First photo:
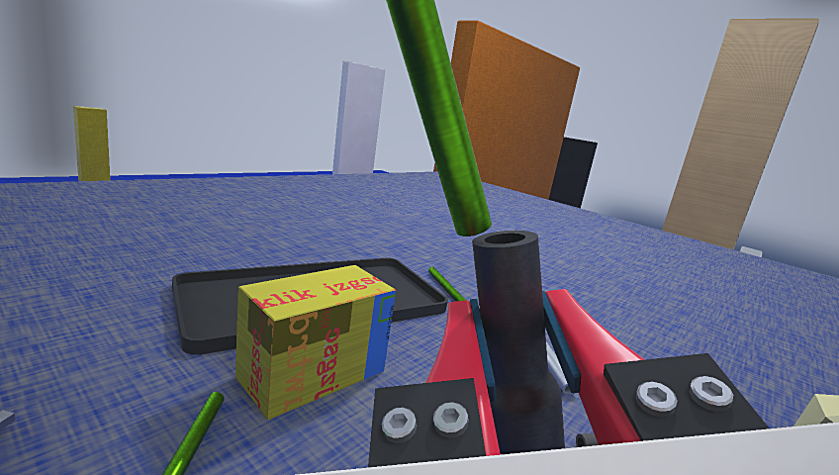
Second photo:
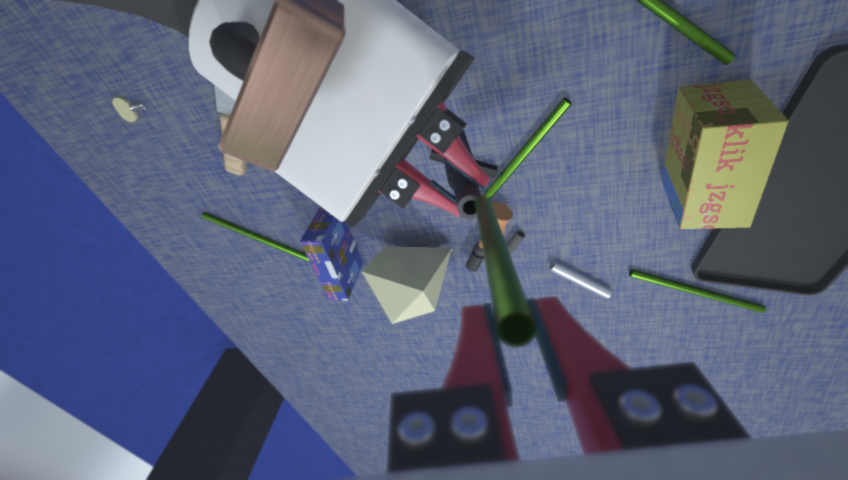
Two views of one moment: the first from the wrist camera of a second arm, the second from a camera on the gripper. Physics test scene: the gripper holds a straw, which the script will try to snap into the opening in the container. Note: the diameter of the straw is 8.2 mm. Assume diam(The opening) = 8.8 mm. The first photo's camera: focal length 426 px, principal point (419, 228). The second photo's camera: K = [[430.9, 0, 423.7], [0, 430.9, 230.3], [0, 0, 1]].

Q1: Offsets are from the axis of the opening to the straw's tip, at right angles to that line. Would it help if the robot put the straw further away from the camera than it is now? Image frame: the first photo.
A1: No
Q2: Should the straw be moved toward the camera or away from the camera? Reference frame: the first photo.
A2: toward the camera
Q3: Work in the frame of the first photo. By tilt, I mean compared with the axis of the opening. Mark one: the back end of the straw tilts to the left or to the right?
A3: left
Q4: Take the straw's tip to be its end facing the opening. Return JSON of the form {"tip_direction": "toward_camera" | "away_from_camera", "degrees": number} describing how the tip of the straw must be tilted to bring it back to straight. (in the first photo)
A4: {"tip_direction": "toward_camera", "degrees": 15}
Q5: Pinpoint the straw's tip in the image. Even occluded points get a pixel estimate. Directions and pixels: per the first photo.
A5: (473, 226)
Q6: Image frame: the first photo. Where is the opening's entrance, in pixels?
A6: (504, 238)
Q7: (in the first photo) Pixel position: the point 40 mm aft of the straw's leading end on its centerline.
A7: (420, 38)
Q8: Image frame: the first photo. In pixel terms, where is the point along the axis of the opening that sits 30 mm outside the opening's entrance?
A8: (491, 94)
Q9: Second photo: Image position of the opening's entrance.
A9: (470, 207)
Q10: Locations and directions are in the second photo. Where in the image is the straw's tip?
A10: (483, 203)
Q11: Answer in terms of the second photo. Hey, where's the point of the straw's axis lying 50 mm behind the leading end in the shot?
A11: (489, 228)
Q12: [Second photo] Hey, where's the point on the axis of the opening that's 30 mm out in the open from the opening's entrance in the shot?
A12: (478, 238)
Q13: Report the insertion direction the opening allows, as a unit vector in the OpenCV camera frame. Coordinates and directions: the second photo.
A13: [-0.02, -0.51, 0.86]
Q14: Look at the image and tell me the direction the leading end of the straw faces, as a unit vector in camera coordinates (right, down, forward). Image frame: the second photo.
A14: [0.08, -0.26, 0.96]
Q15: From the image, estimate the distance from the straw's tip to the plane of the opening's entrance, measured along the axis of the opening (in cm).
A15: 0.3 cm
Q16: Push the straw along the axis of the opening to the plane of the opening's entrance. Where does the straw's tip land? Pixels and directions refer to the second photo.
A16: (482, 201)
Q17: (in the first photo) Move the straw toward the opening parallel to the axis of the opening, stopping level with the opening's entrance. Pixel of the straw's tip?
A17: (475, 238)
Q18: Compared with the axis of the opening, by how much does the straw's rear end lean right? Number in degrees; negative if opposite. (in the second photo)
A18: -1
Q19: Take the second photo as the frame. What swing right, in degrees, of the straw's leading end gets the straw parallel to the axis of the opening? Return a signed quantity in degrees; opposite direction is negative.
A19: -1
